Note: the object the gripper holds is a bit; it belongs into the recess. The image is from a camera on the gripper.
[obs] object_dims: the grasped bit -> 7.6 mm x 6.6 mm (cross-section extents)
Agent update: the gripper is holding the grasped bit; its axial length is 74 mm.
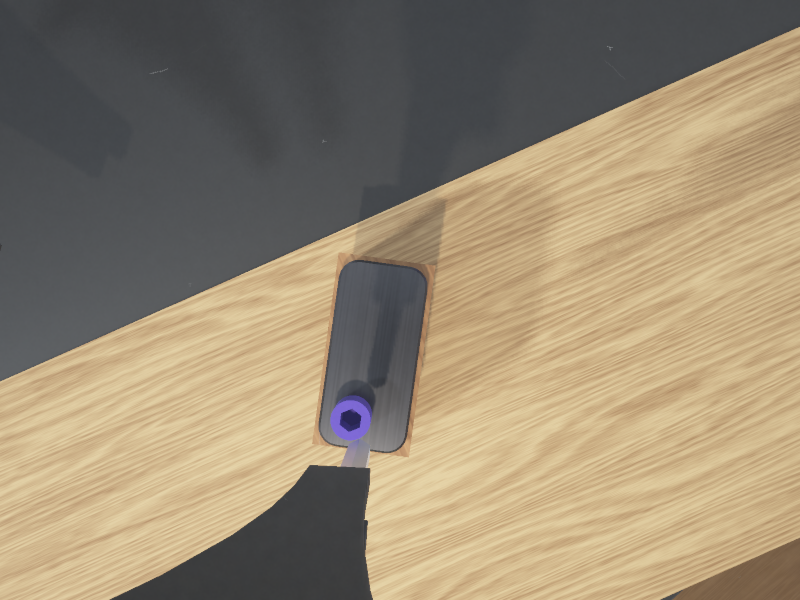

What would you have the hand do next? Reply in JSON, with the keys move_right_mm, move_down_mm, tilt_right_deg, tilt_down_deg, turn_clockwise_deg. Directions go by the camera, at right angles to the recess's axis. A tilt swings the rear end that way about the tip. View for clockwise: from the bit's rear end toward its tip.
{"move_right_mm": -4.6, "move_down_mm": -4.7, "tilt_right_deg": 0, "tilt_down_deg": 2, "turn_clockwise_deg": 5}
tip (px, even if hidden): (359, 450)
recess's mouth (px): (350, 420)
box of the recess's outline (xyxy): [339, 409, 361, 431]
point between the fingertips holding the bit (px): (338, 500)
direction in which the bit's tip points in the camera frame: [-0.01, 0.04, 1.00]
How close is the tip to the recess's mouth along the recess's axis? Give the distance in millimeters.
Can't tell exactly from nearly end-on: probably 13 to 34 mm. A look from the side would help.
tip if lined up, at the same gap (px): (344, 435)
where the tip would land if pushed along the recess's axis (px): (363, 434)
